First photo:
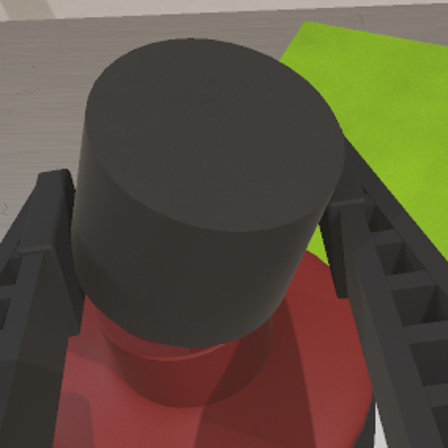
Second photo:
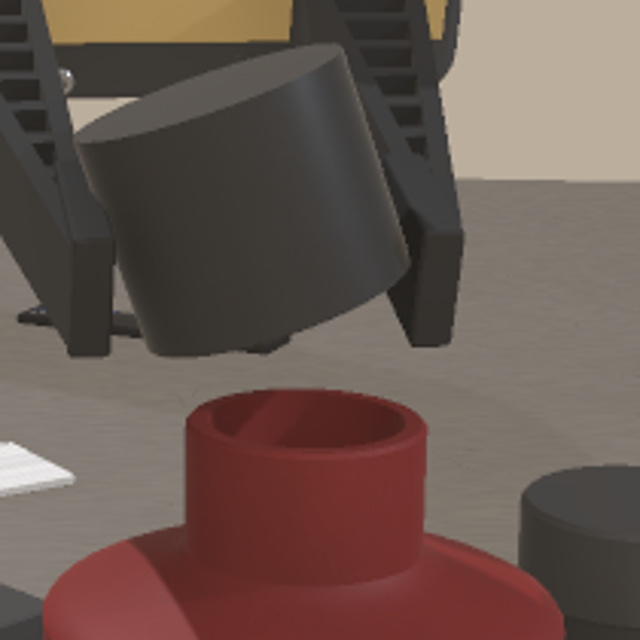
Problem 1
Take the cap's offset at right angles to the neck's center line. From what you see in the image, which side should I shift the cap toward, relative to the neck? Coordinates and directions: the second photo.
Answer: The right
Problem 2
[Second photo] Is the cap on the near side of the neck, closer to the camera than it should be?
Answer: No
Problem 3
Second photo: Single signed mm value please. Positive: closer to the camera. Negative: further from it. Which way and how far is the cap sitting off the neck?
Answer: -4
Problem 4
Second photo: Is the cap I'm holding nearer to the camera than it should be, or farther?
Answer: It's farther than it should be.
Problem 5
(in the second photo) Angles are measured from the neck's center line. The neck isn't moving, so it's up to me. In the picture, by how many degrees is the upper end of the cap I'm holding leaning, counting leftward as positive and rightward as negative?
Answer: 19°
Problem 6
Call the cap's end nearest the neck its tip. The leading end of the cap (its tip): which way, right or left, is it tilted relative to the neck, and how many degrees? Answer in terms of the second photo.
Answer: Right, 19°
